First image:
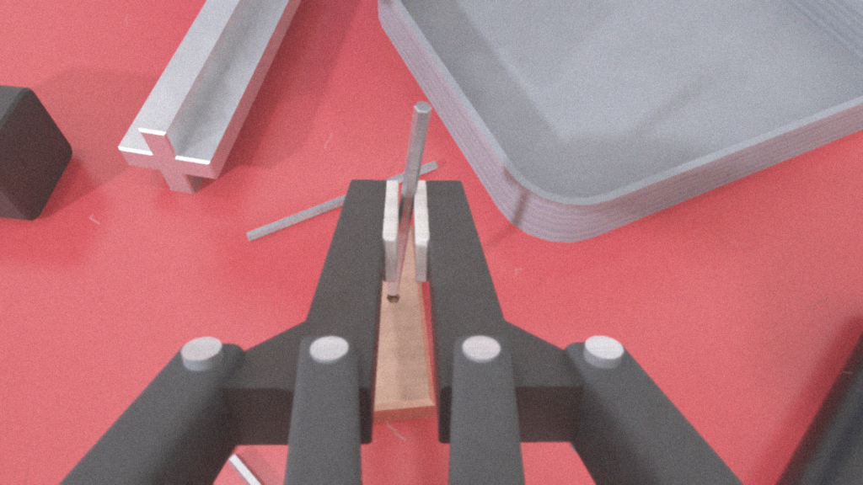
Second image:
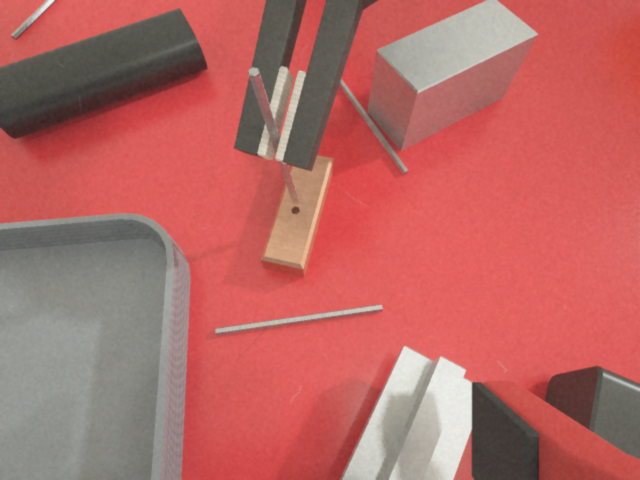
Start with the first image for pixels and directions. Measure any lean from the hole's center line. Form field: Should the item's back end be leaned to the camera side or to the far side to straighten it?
The back end should be leaned 2° to the camera side.
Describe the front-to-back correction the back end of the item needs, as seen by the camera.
Leaning toward the camera
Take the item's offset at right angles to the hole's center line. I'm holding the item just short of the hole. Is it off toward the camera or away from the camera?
It's off toward the camera.
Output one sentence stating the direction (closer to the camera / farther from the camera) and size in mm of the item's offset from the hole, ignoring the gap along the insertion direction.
The item is 1 mm closer to the camera.
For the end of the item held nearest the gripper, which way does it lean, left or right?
right
